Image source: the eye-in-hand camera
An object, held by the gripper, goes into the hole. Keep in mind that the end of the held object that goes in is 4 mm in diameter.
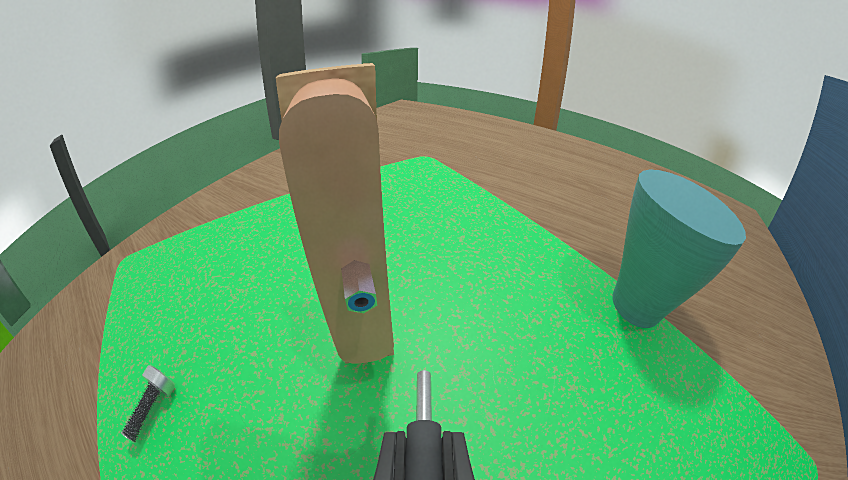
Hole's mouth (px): [361, 302]
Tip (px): [423, 373]
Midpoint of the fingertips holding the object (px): [423, 440]
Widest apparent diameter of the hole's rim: 15 px
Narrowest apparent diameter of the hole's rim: 10 px
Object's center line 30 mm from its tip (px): [423, 471]
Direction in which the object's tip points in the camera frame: [0.00, -0.46, 0.89]
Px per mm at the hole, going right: 3.4
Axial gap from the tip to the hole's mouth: 21.4 mm
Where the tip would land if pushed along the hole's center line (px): [406, 316]
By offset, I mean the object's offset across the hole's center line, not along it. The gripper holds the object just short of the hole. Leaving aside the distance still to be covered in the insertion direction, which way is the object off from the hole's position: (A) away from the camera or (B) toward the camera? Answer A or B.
A
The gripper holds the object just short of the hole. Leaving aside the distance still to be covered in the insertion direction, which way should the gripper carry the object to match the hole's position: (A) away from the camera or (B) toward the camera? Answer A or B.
B
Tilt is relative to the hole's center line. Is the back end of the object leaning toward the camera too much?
Yes
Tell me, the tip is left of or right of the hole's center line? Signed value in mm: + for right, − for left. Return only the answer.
12.4
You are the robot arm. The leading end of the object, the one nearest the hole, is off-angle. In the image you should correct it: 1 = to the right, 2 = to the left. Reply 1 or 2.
2
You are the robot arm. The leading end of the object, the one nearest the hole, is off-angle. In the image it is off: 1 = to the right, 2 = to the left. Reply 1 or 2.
1
